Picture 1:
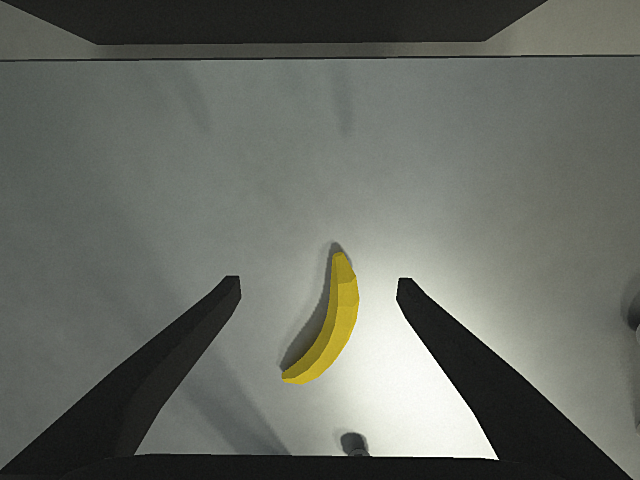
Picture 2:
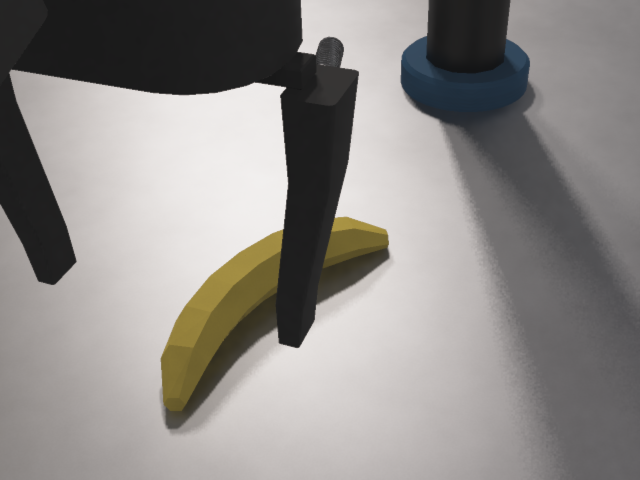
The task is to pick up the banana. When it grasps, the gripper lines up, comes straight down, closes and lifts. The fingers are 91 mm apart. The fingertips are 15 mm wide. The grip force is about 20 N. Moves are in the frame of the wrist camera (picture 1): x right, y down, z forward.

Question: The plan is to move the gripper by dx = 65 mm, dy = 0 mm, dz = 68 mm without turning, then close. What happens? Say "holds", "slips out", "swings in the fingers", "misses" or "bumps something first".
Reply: bumps something first
